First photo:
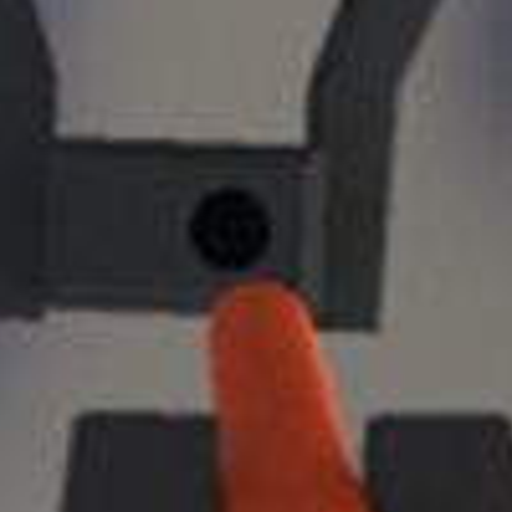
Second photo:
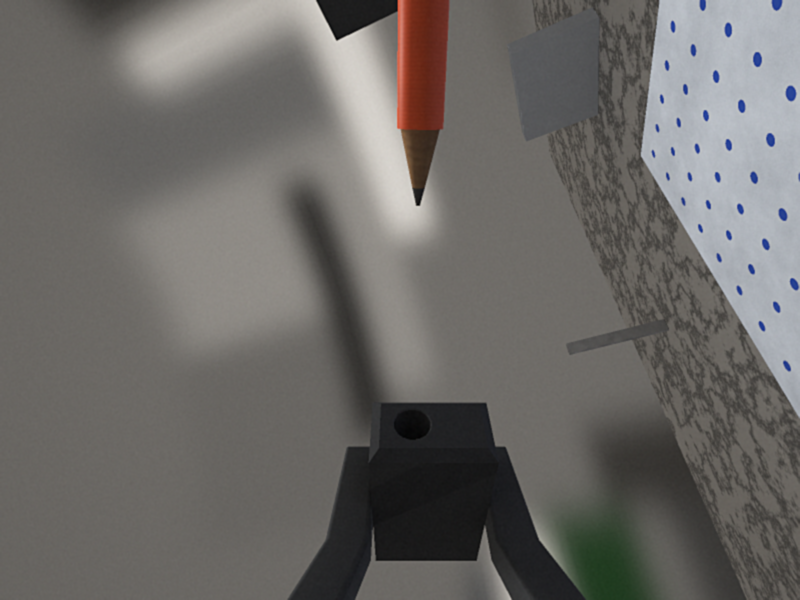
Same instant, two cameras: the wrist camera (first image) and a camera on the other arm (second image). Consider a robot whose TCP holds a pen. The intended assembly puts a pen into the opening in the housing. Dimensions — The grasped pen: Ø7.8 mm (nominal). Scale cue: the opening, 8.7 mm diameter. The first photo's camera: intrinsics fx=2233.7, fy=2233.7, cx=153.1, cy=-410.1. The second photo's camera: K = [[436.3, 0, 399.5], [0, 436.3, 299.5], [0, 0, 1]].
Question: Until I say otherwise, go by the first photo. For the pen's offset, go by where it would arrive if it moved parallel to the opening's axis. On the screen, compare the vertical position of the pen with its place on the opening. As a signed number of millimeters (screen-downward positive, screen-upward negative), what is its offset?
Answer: +8 mm
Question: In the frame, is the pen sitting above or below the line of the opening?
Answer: Below
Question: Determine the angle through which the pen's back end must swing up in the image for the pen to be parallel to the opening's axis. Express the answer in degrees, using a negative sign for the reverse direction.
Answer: +12
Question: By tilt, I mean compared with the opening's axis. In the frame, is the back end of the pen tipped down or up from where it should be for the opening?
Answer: down
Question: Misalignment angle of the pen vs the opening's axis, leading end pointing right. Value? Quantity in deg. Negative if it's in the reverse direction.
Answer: +1
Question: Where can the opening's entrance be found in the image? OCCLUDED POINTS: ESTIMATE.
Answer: (229, 228)
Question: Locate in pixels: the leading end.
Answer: (253, 301)
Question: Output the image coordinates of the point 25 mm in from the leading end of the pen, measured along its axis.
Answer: (267, 376)
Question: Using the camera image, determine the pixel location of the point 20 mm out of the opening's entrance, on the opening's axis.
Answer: (239, 218)
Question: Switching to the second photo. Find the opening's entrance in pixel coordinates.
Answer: (412, 423)
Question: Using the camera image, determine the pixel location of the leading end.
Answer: (417, 205)
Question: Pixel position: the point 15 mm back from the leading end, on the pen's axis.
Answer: (420, 115)
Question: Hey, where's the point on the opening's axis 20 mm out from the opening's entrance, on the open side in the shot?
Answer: (413, 361)
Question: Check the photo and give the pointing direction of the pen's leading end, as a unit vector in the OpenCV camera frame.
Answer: [-0.01, 0.91, 0.40]
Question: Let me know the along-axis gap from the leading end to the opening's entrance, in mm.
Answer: 51
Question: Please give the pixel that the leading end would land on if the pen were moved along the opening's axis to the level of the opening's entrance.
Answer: (413, 398)
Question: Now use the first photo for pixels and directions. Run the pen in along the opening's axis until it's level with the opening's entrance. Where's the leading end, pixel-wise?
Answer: (224, 308)
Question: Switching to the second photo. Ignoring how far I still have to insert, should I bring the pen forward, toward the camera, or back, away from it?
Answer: I should bring it forward.
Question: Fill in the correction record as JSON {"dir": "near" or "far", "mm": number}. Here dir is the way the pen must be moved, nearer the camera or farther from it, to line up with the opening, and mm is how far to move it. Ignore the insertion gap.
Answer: {"dir": "near", "mm": 8}
